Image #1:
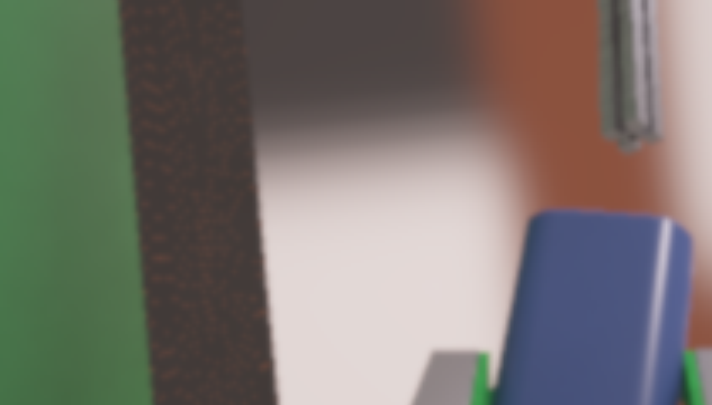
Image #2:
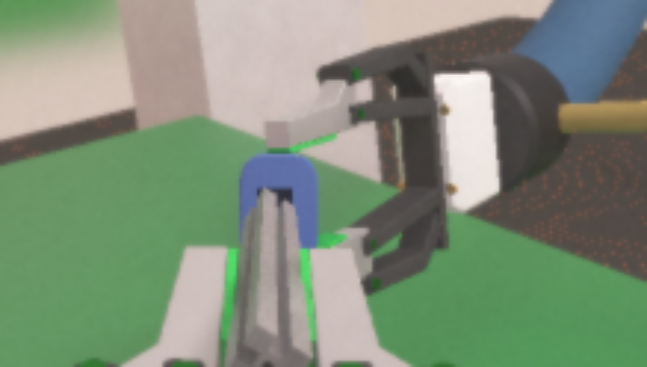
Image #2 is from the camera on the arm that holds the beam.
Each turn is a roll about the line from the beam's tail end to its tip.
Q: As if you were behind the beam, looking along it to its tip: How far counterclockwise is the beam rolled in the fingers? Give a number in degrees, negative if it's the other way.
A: -32

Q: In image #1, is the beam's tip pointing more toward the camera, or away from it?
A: Toward

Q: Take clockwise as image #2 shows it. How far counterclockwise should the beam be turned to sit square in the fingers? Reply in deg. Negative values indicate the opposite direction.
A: 32

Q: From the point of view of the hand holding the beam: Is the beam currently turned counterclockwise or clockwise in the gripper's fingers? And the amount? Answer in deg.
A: Clockwise, 32 deg

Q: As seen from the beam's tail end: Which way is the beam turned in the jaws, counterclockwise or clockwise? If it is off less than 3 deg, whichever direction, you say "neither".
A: Clockwise
